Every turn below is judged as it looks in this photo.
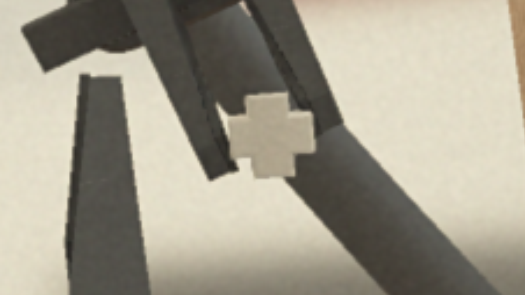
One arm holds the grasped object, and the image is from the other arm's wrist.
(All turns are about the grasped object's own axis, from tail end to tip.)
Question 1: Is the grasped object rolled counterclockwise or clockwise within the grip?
Clockwise
